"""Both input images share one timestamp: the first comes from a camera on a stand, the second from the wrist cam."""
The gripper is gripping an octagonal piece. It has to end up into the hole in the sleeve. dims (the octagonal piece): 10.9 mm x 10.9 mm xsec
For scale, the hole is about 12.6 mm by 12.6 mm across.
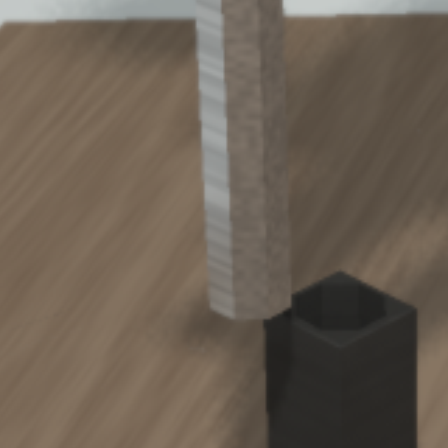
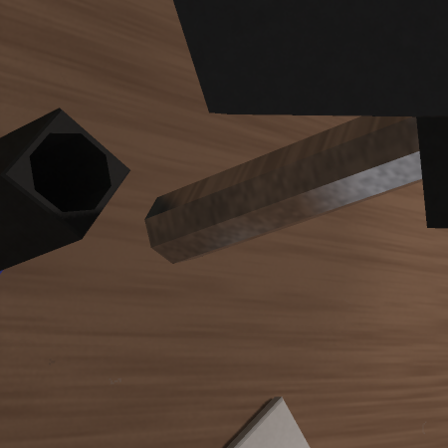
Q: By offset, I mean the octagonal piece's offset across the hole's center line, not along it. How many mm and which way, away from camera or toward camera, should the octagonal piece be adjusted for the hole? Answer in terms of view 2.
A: 7.2 mm toward the camera.

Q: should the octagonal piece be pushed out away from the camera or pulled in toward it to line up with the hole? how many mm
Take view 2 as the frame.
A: pulled in toward the camera, 7.2 mm

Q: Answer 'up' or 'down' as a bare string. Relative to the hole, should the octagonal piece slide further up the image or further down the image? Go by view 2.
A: up

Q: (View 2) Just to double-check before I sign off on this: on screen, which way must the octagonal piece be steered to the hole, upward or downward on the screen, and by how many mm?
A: Upward, 14.6 mm

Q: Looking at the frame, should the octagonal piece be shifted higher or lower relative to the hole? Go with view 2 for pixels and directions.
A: Higher
